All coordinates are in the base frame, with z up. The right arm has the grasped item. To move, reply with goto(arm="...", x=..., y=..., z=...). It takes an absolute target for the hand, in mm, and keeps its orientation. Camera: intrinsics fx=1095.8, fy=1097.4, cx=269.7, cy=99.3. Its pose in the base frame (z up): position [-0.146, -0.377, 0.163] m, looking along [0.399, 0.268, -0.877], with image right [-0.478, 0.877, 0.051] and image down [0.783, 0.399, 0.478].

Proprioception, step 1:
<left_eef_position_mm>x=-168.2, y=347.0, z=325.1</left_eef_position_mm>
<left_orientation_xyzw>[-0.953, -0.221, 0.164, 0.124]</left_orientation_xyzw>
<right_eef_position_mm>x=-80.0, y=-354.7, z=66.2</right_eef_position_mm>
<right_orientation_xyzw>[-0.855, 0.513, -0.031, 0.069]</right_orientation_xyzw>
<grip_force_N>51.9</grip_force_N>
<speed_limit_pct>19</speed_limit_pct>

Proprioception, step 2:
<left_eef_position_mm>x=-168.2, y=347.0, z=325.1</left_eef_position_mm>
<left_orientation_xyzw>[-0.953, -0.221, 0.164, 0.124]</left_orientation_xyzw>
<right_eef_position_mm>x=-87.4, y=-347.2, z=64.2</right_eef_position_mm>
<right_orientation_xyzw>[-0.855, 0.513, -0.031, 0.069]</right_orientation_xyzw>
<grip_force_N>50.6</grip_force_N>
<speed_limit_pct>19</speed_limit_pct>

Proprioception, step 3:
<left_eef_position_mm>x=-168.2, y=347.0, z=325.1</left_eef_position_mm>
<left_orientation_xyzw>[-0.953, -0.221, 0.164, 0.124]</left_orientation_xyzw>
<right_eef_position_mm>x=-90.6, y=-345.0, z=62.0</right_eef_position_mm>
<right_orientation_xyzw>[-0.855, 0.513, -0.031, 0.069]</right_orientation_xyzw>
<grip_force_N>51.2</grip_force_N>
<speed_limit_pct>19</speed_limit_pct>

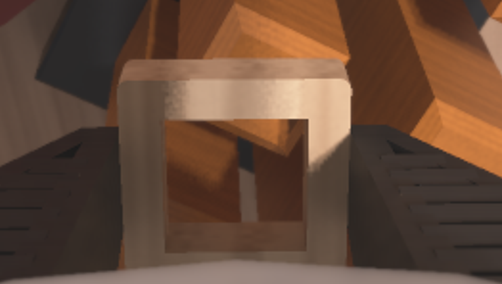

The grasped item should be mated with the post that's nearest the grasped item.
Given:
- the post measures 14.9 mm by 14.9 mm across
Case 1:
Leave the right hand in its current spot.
goto(arm="right", x=-90.6, y=-345.0, z=62.0)
